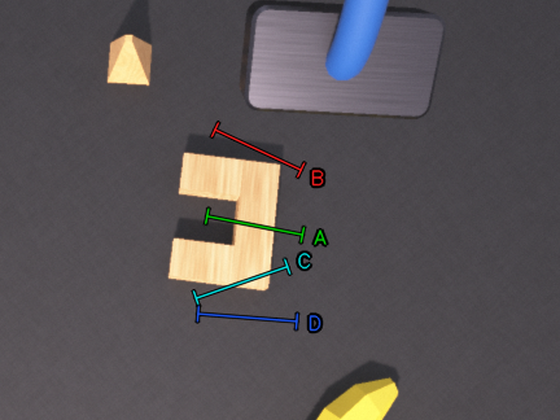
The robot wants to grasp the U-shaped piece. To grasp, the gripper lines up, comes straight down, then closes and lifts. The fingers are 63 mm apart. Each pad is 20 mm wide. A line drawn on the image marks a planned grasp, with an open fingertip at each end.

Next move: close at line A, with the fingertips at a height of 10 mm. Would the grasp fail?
No
